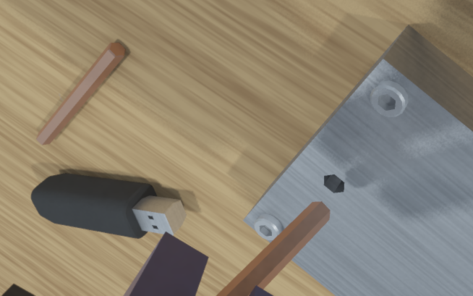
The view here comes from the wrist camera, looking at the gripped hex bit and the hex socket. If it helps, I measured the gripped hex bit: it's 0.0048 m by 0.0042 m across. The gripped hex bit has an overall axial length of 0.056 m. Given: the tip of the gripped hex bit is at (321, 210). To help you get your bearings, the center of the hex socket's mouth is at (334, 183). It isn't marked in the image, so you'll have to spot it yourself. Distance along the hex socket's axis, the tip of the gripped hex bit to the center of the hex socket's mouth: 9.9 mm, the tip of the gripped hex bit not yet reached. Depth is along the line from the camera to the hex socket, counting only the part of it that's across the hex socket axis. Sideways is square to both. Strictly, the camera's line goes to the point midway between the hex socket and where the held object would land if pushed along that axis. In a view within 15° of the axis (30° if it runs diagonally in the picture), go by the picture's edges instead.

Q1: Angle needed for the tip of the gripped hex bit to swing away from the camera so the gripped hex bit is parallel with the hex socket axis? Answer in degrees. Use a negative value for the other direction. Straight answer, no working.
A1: -1.7
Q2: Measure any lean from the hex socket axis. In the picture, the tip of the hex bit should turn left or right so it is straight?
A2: left
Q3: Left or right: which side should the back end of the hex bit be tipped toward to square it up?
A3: Right
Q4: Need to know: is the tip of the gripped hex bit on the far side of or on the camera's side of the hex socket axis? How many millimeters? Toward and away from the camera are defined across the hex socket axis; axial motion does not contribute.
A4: 2.7 mm to the camera's side
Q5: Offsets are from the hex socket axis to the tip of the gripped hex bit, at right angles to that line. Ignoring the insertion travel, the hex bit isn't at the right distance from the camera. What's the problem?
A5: It's too close to the camera.
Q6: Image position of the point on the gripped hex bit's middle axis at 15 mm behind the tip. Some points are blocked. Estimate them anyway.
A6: (275, 256)
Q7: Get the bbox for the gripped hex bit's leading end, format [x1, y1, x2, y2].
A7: [312, 200, 331, 219]
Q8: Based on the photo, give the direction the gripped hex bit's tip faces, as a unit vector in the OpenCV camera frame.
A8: [0.52, -0.39, 0.76]
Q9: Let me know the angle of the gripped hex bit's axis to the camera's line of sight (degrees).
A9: 49.3
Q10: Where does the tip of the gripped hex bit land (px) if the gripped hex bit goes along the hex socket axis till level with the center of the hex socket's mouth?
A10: (341, 178)
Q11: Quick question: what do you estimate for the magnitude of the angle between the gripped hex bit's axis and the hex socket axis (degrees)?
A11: 9.4
